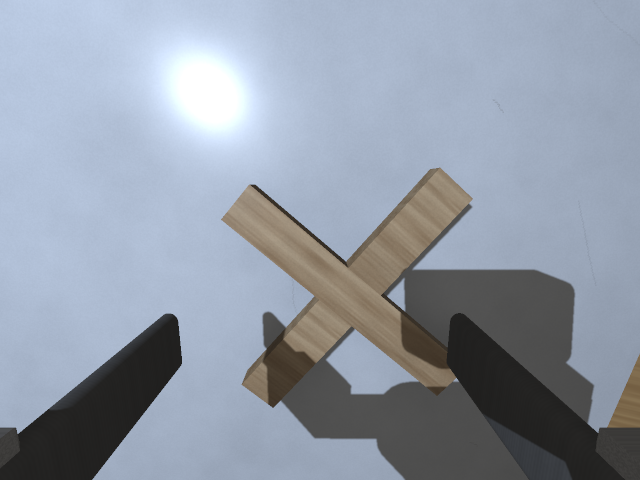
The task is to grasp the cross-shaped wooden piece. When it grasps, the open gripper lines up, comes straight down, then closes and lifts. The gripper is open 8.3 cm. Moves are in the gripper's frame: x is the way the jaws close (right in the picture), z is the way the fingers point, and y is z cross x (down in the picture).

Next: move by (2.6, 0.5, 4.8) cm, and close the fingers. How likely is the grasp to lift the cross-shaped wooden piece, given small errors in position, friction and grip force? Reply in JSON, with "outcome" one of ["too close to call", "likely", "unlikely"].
{"outcome": "too close to call"}

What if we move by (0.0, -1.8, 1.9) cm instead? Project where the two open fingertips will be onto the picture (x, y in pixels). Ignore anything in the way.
(201, 268) and (429, 267)

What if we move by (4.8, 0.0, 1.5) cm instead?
(333, 319) and (564, 319)
